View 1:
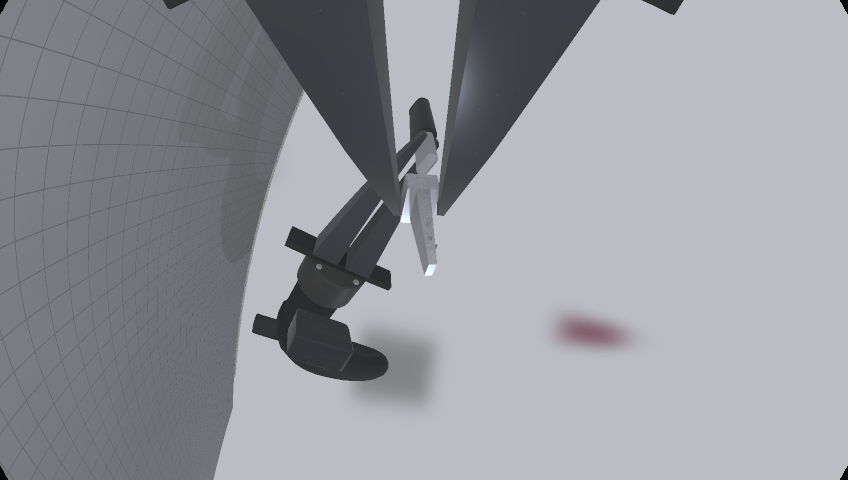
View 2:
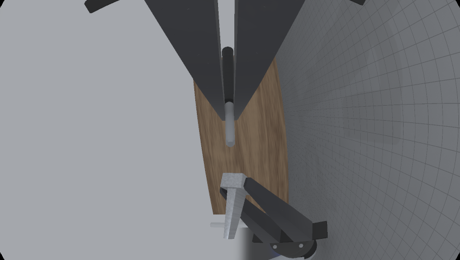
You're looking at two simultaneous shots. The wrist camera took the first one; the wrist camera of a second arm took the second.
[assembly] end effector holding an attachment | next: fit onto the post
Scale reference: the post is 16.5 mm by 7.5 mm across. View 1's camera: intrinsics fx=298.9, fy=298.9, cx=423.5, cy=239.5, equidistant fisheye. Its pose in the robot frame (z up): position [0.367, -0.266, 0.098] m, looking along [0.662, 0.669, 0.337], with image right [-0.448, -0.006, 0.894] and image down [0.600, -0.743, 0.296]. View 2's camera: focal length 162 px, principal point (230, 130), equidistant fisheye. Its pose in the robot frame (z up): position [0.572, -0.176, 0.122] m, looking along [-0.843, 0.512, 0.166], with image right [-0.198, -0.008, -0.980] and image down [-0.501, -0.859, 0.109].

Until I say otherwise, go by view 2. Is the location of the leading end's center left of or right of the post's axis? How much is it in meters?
0.0061 m right

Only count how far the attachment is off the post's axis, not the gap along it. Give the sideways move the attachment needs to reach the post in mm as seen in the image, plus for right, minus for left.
-6.1 mm

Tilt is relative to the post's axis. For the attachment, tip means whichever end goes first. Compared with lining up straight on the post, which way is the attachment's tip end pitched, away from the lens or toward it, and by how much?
Away from the lens, 7.3°

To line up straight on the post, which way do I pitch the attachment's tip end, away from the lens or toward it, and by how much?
Toward the lens, 7.3°

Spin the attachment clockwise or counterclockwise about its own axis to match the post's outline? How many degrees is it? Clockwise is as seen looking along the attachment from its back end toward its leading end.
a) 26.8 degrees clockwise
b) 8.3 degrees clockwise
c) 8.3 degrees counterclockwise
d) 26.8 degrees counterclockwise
a

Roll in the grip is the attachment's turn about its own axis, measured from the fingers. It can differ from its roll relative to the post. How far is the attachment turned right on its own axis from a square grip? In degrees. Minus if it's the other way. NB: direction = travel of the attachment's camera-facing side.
10.5

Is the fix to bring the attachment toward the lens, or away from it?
Away from the lens, 3.5 mm.

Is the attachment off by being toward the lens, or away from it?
Toward the lens, 3.5 mm.

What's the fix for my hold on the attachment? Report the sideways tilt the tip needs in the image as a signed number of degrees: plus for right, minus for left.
-11.1°

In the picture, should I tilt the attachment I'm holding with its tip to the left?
Yes
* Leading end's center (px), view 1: (417, 191)
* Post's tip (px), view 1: (427, 166)
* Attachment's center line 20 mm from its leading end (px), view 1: (422, 222)
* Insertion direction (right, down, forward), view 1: [-0.05, -0.68, 0.73]
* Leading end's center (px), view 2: (239, 178)
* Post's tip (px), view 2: (230, 144)
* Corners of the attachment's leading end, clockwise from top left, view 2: (222, 172), (242, 172), (254, 182), (236, 182)
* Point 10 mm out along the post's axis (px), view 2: (230, 156)
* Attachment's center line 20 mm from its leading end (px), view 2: (235, 204)
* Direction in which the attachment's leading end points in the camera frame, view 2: [0.17, -0.84, 0.52]
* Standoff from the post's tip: 0.0286 m
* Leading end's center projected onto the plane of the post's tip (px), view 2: (237, 142)
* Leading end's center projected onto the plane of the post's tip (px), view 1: (415, 165)

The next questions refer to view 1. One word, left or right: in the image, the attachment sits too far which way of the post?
left

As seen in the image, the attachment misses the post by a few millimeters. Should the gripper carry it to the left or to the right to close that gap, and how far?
To the right, 6.9 mm
